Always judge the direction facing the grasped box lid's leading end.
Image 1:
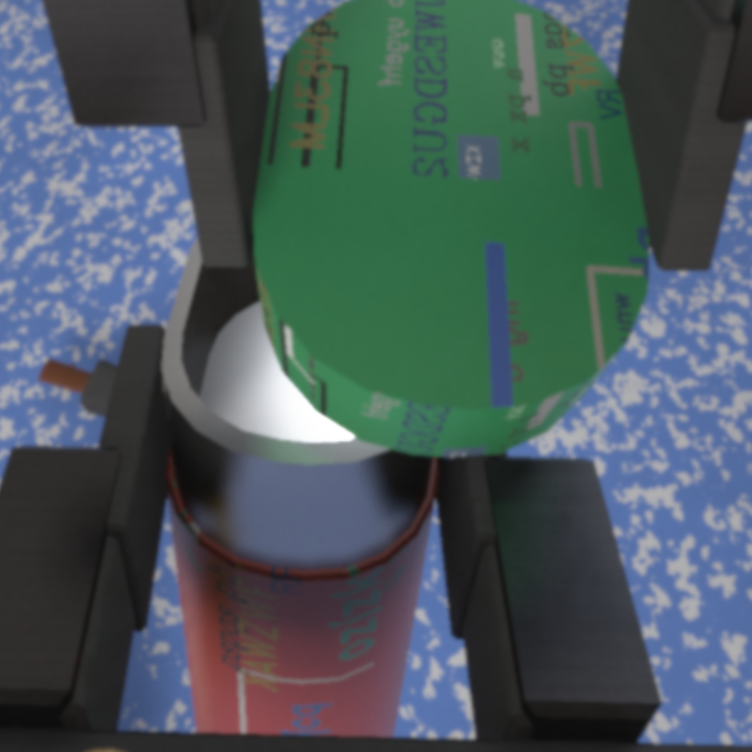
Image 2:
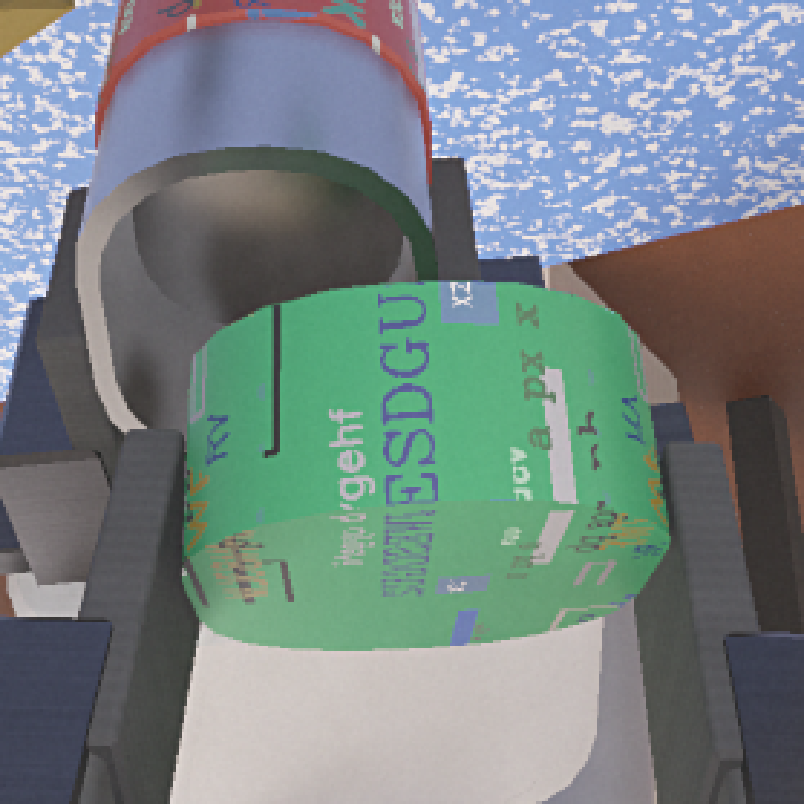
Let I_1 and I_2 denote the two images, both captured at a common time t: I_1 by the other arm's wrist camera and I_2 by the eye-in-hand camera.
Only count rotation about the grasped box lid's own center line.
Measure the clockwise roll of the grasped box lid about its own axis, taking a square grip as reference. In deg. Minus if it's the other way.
-2
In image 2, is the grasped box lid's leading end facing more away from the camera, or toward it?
away
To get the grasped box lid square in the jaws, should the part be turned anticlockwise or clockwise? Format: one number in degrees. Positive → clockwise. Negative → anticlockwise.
2
